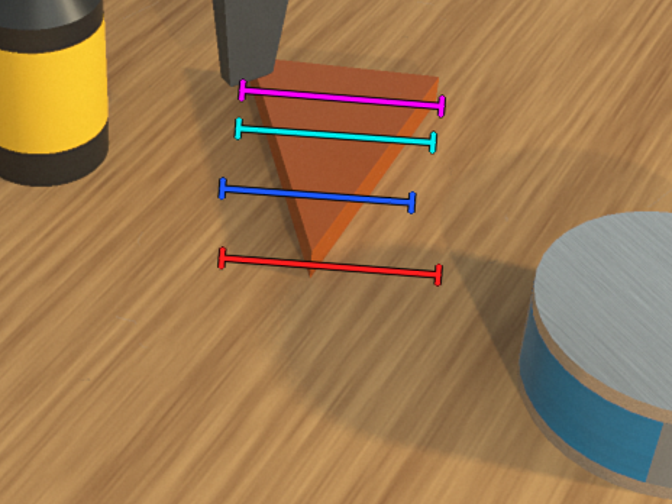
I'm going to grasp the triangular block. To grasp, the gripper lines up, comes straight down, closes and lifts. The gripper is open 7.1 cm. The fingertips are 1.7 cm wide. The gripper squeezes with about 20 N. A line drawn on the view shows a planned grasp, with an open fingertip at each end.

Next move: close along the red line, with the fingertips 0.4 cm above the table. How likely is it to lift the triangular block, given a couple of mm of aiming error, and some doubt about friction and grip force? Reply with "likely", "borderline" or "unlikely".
likely
